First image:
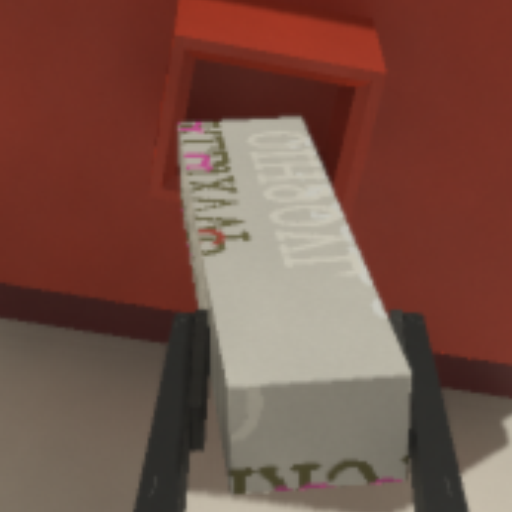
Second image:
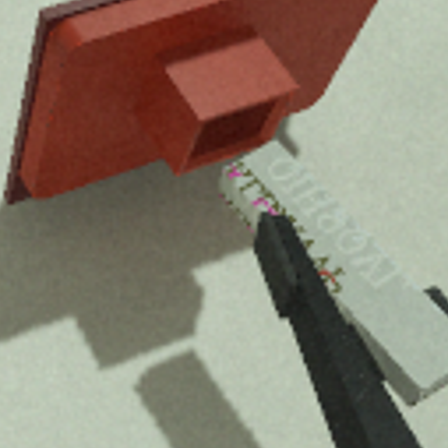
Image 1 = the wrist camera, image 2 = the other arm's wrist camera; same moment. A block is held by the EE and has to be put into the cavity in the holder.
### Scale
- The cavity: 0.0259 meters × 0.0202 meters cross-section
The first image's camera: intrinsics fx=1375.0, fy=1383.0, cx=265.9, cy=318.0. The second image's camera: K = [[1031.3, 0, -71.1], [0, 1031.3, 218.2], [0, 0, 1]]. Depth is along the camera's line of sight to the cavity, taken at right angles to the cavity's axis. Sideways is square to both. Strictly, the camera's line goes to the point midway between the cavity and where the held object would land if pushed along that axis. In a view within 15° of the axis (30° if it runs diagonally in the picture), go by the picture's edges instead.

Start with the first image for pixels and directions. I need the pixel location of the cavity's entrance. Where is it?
[264, 136]

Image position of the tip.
[240, 160]

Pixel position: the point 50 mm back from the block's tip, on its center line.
[283, 308]

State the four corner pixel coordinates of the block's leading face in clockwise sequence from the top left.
[177, 123], [301, 116], [301, 196], [181, 203]

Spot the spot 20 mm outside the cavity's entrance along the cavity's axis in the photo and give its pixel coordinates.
[266, 190]

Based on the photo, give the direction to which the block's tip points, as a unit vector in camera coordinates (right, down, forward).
[-0.12, -0.46, 0.88]

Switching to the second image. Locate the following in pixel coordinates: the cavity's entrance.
[236, 133]

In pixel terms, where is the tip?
[246, 166]

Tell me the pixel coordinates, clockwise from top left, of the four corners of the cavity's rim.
[208, 124], [283, 99], [261, 140], [190, 165]

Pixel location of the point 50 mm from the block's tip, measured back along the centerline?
[366, 295]

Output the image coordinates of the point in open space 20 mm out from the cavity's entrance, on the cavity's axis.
[273, 184]

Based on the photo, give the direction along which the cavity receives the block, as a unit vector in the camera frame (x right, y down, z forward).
[-0.39, -0.79, 0.48]

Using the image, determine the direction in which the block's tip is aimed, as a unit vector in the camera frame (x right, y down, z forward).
[-0.48, -0.71, 0.51]

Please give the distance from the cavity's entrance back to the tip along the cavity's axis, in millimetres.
12 mm

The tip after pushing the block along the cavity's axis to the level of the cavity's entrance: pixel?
[225, 136]

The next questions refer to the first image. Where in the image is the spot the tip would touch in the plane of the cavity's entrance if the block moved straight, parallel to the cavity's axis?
[240, 130]

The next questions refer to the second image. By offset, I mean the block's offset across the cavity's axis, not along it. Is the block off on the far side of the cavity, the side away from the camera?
No

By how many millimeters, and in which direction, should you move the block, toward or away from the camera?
2 mm away from the camera

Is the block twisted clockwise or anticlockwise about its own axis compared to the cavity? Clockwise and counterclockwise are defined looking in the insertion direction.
Anticlockwise

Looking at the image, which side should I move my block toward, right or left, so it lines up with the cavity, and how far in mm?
Right, 3 mm

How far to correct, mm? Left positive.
-3 mm

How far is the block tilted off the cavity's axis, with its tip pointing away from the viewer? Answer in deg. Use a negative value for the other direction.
0.4

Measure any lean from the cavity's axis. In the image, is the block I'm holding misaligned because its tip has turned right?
No

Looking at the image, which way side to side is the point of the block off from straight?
Left
